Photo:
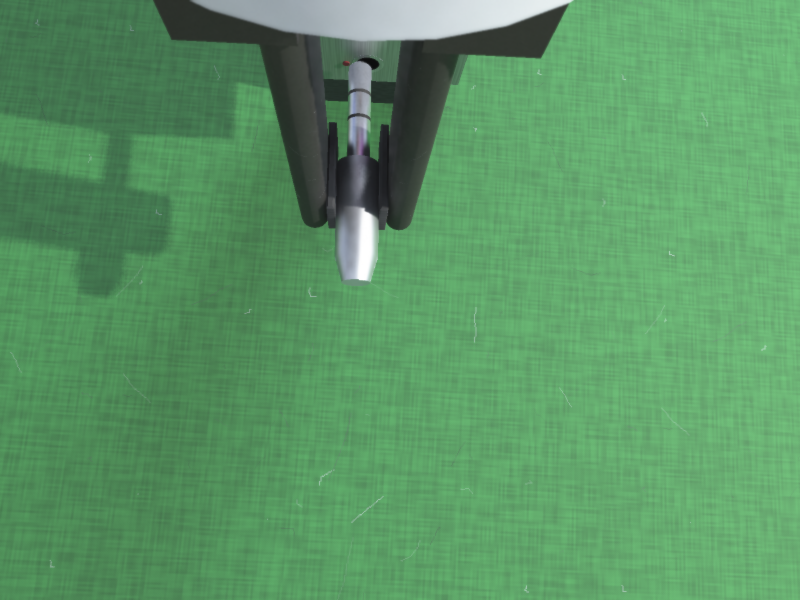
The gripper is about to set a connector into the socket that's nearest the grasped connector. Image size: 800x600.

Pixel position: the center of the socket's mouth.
(367, 63)
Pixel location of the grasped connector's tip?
(360, 65)
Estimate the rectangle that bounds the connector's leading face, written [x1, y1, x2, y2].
[352, 61, 368, 70]
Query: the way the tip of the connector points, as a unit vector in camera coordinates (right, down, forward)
[0.00, -0.98, 0.22]
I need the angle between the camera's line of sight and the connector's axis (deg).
55.9
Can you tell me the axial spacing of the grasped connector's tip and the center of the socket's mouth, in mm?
1.7
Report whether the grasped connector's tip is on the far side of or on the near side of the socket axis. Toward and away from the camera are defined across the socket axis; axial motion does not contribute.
near side
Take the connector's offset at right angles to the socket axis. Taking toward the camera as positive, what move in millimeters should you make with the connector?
-1.7 mm
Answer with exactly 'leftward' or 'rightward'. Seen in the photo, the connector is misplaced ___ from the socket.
leftward
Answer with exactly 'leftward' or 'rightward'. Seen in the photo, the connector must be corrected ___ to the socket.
rightward
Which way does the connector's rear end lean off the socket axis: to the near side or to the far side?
near side
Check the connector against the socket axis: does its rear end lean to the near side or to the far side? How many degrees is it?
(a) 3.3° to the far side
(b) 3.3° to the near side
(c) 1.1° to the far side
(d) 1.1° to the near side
b
